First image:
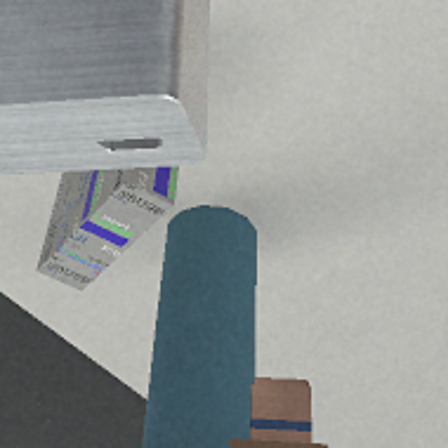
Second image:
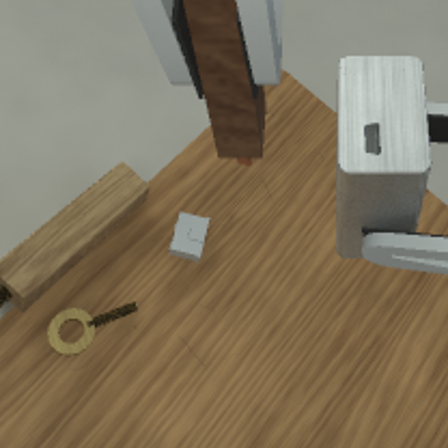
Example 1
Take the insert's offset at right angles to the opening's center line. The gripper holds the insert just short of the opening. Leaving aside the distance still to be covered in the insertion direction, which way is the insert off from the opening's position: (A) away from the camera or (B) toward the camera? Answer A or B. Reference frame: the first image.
A

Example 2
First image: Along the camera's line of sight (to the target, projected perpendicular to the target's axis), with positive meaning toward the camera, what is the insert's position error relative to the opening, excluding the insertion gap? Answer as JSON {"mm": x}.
{"mm": -23.4}

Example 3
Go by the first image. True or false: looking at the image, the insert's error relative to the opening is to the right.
True

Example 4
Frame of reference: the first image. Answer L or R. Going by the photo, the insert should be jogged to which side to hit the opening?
L

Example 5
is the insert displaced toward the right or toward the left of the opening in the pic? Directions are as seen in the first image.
toward the right
